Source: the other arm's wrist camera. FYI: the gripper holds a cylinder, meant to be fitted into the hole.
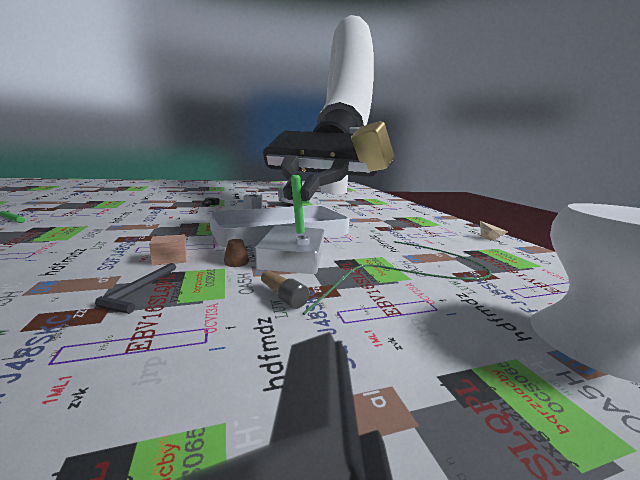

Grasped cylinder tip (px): (300, 233)
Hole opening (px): (302, 237)
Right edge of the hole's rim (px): (308, 237)
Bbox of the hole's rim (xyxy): [296, 235, 308, 238]
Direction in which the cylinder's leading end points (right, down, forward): [0.06, 0.92, 0.39]
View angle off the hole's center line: 72 degrees
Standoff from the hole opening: 6 mm
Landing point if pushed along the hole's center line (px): (300, 238)

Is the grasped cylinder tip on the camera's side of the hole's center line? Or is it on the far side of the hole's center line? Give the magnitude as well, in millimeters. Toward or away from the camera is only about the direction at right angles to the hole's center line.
Can't tell exactly from this view: somewhere between 10 mm to the camera's side and 4 mm to the far side. I'd look again from closer, or from another side.

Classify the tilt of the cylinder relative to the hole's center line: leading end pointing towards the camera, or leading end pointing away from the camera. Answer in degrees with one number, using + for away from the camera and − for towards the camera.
5

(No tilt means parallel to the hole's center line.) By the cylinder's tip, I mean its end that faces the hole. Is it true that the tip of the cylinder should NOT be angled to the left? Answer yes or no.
no
